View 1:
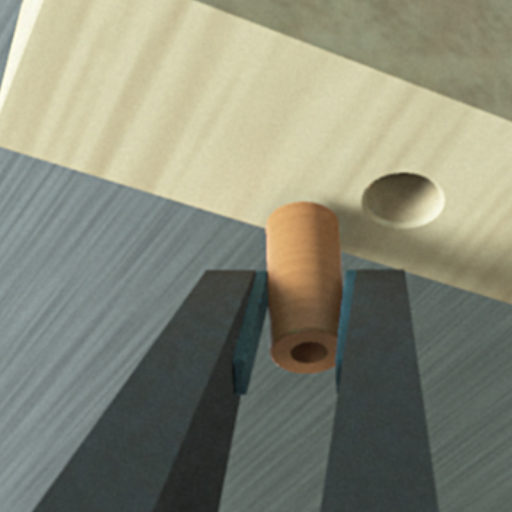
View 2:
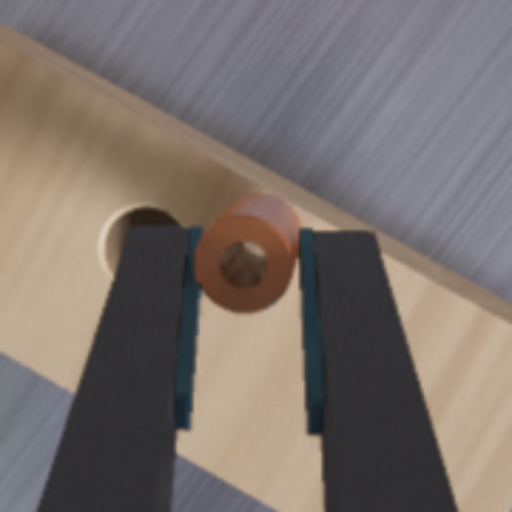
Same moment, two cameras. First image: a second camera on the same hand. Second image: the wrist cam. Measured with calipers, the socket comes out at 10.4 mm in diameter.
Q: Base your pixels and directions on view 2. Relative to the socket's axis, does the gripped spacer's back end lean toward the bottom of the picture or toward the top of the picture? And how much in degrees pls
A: 0 degrees

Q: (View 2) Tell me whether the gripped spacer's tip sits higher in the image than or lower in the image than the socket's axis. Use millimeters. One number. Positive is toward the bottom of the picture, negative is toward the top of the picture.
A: -2.4

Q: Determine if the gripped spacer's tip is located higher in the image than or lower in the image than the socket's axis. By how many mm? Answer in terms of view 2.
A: 2.4 mm higher

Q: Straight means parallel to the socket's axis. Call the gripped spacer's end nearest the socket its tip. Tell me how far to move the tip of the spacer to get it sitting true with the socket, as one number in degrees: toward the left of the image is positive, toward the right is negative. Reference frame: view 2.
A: 3°

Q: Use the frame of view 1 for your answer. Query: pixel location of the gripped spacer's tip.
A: [302, 225]

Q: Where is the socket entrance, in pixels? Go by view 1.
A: [403, 201]

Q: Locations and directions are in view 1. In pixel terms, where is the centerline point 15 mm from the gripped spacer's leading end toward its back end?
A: [307, 311]

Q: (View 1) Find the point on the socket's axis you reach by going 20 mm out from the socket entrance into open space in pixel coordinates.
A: [406, 315]

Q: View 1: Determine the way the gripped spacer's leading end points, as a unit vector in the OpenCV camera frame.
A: [-0.13, -0.78, 0.61]

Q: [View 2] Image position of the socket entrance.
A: [145, 249]

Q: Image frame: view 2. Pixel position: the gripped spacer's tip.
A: [260, 234]

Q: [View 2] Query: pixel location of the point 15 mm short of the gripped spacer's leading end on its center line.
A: [249, 254]

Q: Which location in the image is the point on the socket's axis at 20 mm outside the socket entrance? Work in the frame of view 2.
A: [121, 280]

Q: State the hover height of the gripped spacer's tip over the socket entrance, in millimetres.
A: 1.9

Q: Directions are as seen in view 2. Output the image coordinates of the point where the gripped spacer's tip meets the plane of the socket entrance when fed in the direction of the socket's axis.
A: [261, 232]

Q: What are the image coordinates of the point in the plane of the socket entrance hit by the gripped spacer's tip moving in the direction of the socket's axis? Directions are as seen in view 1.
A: [303, 215]

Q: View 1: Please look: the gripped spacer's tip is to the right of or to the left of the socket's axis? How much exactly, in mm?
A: 13.8 mm left

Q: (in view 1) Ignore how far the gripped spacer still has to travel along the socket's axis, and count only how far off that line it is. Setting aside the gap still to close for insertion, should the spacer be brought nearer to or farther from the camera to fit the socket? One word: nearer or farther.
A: nearer

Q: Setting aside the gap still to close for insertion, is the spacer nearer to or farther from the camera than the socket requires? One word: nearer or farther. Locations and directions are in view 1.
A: farther
